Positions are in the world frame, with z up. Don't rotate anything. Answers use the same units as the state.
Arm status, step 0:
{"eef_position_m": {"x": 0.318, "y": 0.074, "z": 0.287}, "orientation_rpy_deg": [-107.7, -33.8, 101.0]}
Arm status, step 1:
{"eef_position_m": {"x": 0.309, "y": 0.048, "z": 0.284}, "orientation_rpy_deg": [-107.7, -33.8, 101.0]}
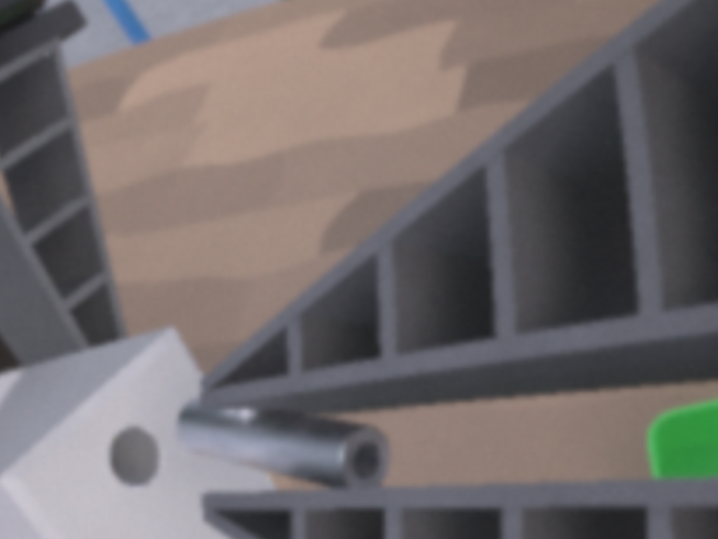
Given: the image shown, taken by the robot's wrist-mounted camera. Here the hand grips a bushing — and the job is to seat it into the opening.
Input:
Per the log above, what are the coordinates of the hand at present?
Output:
{"x": 0.309, "y": 0.048, "z": 0.284}
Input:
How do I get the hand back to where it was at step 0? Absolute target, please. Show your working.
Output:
Now at {"x": 0.309, "y": 0.048, "z": 0.284}
Move by {"x": 0.009, "y": 0.026, "z": 0.003}
x: 0.309 + 0.009 = 0.318
y: 0.048 + 0.026 = 0.074
z: 0.284 + 0.003 = 0.287
=> {"x": 0.318, "y": 0.074, "z": 0.287}
